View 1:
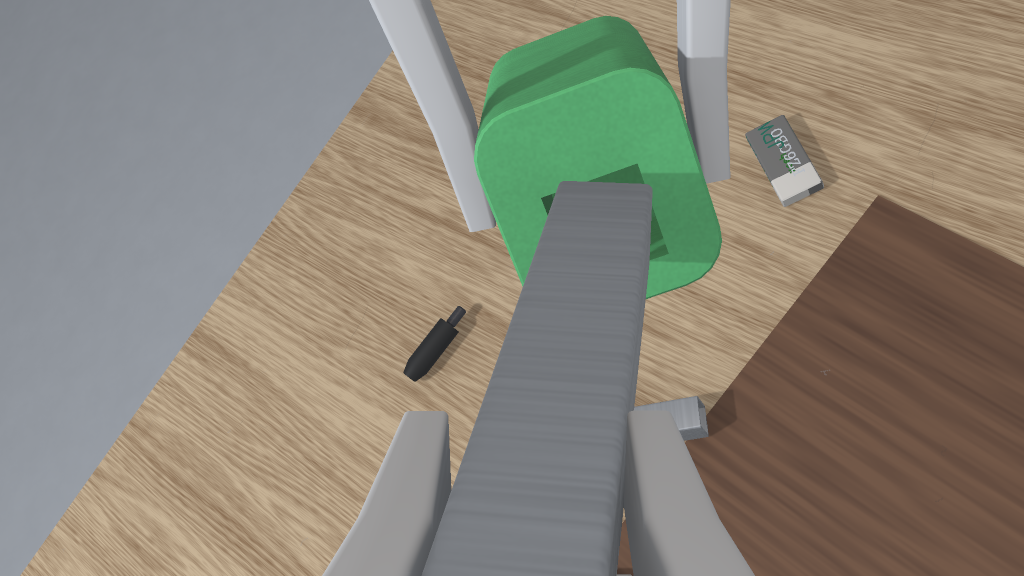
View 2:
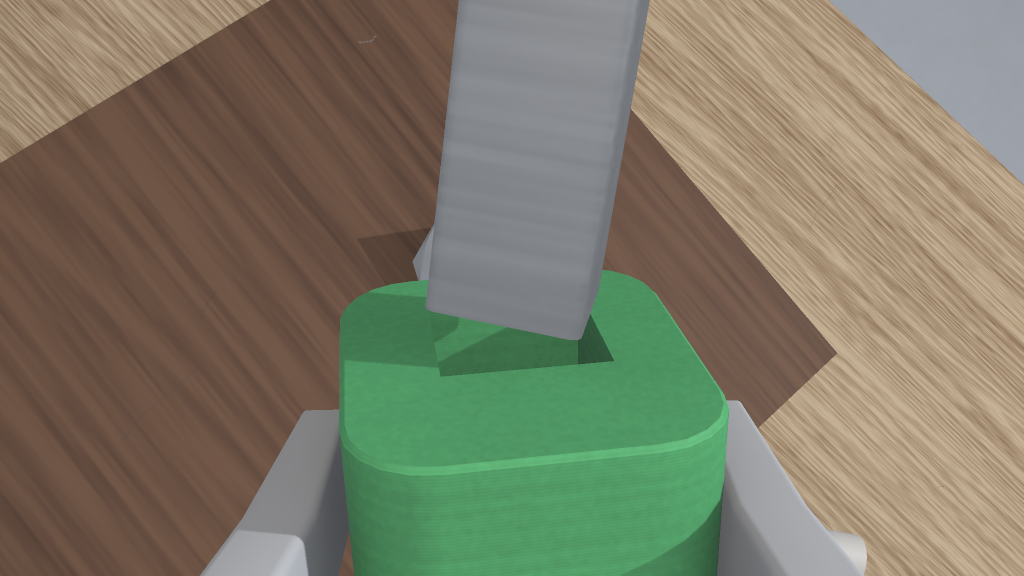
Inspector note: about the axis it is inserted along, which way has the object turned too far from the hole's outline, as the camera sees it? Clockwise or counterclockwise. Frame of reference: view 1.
clockwise
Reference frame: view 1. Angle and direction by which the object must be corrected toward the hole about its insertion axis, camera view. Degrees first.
20° counterclockwise
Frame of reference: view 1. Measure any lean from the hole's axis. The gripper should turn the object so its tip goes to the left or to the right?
So the tip goes to the left.
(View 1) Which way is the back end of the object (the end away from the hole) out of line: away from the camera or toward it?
Away from the camera
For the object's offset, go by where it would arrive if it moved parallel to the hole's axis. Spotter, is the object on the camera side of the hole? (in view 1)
Yes
